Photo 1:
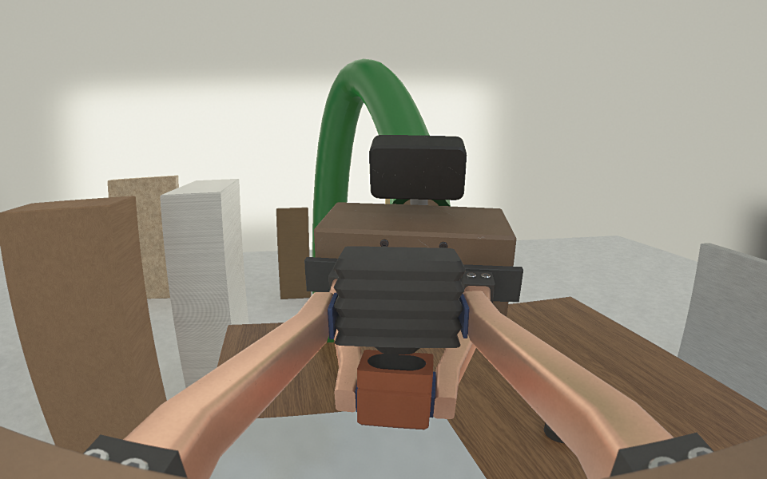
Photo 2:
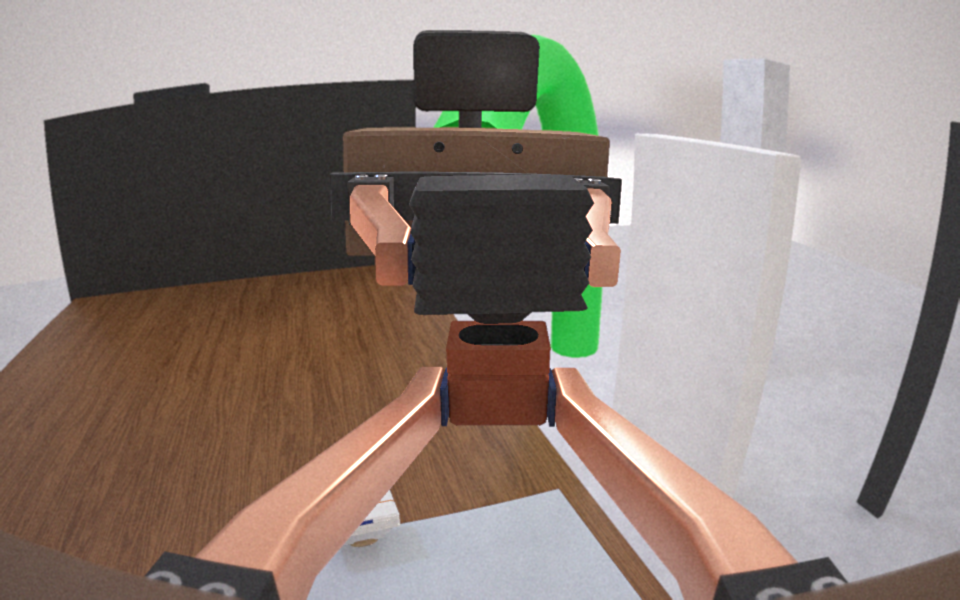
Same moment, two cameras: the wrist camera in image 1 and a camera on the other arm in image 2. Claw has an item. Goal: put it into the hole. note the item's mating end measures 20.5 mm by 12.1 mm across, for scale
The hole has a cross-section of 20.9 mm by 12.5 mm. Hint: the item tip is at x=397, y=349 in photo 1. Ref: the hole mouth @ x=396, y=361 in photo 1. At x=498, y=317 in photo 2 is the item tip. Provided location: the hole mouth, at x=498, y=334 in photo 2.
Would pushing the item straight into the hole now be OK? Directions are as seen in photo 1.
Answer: No. Roll the item 5° clockwise, as seen from its rear end. Then slide it straight in.
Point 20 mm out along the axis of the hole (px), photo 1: x=398, y=309
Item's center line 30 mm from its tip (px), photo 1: x=399, y=267
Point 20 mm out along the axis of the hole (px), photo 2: x=498, y=260
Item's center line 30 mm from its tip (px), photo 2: x=499, y=201
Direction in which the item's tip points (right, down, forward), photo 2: [0.00, 0.93, 0.38]
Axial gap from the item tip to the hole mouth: 4.9 mm
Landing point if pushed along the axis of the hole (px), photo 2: x=498, y=334
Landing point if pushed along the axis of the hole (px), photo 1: x=396, y=361
